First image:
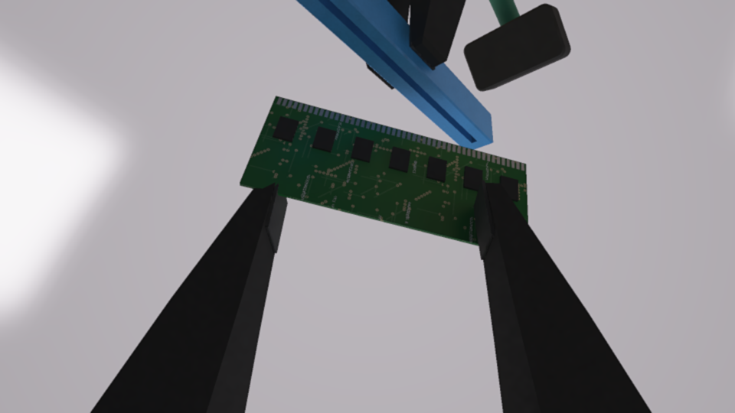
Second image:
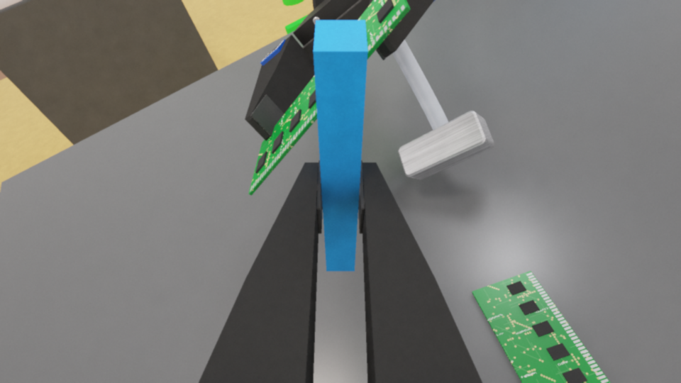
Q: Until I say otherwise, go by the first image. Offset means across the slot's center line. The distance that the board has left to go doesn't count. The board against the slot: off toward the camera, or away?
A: away
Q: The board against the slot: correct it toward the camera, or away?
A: toward the camera
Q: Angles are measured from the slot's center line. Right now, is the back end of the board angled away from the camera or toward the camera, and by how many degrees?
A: Toward the camera, 7 degrees
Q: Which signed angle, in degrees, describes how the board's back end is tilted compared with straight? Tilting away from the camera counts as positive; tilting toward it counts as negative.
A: -7°
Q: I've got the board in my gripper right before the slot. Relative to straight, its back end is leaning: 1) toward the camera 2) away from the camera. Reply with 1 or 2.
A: 1
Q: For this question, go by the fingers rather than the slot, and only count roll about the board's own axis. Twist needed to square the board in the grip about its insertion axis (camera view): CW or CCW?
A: CCW
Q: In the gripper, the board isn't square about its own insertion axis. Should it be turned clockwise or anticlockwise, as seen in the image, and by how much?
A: anticlockwise, 12°
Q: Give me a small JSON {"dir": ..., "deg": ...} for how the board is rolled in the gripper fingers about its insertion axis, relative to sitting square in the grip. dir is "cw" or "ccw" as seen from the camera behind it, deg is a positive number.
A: {"dir": "cw", "deg": 12}
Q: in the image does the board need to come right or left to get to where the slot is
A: right
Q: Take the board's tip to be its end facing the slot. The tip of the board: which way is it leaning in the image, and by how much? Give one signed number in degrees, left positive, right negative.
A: -6°
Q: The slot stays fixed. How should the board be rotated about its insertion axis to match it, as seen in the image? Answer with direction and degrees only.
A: clockwise 38 degrees
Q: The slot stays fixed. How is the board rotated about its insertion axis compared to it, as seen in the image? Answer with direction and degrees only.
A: counterclockwise 38 degrees
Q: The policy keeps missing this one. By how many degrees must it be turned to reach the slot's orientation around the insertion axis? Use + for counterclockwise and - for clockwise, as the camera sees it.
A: -38°
